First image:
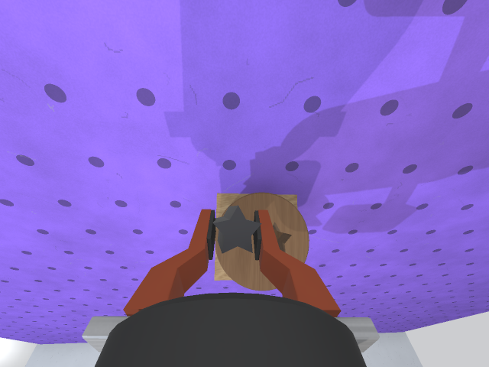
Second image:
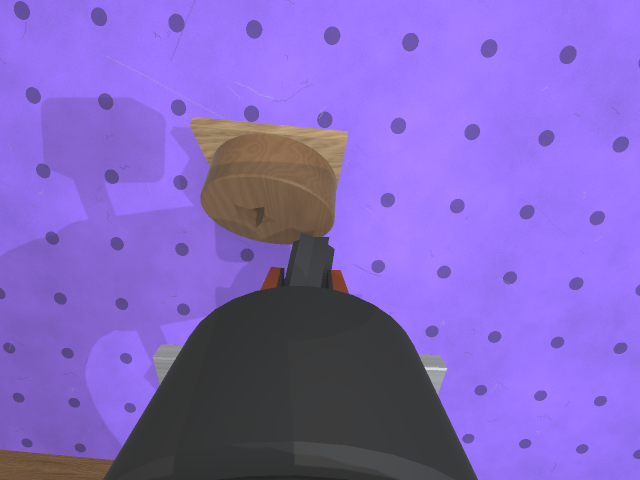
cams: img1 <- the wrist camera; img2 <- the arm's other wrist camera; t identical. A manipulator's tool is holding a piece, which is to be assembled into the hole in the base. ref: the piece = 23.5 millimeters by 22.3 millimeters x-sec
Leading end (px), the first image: (228, 224)
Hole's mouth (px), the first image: (275, 240)
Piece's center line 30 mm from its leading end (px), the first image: (235, 229)
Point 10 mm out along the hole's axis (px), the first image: (279, 242)
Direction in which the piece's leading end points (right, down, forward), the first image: [-0.16, 0.14, 0.98]
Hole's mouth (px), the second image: (252, 216)
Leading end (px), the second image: (314, 242)
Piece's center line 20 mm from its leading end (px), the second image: (307, 277)
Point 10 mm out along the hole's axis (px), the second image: (248, 233)
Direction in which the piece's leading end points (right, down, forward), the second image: [0.18, -0.89, 0.42]
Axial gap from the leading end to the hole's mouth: 6.4 mm
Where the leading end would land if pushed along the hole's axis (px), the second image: (315, 232)
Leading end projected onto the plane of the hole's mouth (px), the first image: (228, 224)

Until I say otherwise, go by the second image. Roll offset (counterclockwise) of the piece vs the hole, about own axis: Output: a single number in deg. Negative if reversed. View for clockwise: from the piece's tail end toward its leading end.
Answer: 0

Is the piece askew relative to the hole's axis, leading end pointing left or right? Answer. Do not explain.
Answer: Right

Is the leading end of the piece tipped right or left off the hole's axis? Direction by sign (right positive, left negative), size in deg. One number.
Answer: 5

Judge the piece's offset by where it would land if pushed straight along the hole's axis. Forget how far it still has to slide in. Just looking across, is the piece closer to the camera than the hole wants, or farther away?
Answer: farther away

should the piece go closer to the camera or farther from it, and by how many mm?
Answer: closer to the camera, 6.6 mm

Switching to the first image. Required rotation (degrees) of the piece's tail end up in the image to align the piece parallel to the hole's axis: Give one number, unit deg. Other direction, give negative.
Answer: 0
